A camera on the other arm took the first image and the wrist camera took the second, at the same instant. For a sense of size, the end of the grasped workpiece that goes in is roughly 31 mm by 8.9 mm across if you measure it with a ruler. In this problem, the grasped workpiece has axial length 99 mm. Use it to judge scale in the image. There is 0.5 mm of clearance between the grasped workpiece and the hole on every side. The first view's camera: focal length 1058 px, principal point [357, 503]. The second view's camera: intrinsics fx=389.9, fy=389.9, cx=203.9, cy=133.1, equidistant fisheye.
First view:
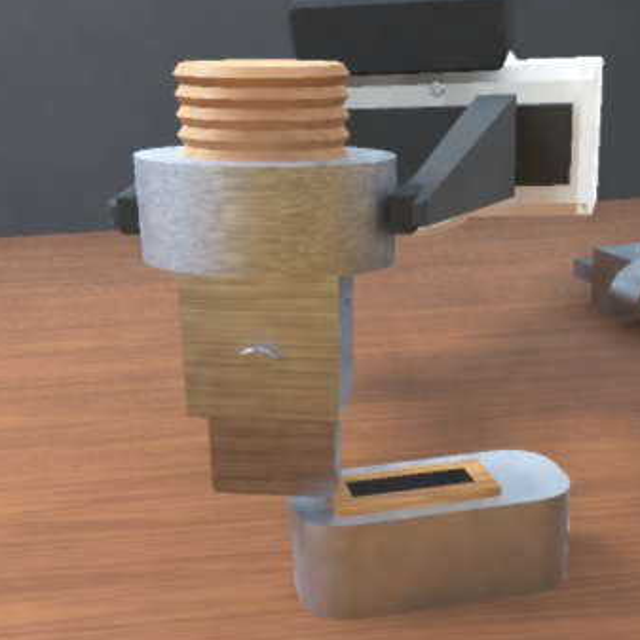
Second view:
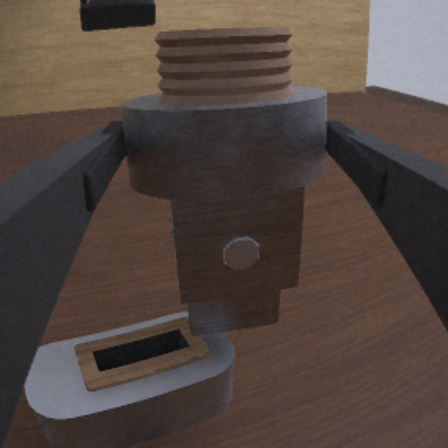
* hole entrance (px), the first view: [409, 482]
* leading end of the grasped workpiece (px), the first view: [277, 488]
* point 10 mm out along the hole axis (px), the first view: [408, 445]
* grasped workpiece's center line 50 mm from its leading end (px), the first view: [269, 292]
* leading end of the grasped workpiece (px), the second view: [232, 322]
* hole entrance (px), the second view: [140, 350]
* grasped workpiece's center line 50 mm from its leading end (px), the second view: [230, 198]
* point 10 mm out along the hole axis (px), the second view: [138, 329]
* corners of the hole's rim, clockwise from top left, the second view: [92, 351], [178, 328], [190, 346], [99, 372]
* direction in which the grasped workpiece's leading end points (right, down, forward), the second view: [0.05, 0.96, 0.26]
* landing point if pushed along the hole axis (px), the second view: [232, 326]
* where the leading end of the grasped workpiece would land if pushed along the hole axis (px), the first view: [277, 494]
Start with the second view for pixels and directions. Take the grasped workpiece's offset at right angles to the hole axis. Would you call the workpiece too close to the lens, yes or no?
No
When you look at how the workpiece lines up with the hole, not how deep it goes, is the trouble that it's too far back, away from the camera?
Yes
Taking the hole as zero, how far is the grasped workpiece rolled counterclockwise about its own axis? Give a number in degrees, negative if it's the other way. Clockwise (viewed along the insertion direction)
-19
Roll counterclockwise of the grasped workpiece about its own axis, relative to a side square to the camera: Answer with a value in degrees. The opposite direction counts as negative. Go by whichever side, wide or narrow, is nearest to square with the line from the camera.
11
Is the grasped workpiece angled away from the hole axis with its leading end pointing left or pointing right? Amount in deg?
right, 3 degrees
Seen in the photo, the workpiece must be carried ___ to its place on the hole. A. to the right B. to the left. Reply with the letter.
B
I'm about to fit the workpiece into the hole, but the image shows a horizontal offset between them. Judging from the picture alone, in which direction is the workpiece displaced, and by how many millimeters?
Right, 32.1 mm.
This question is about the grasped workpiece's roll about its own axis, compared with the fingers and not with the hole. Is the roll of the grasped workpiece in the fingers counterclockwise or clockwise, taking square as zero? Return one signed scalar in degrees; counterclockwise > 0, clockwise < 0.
8
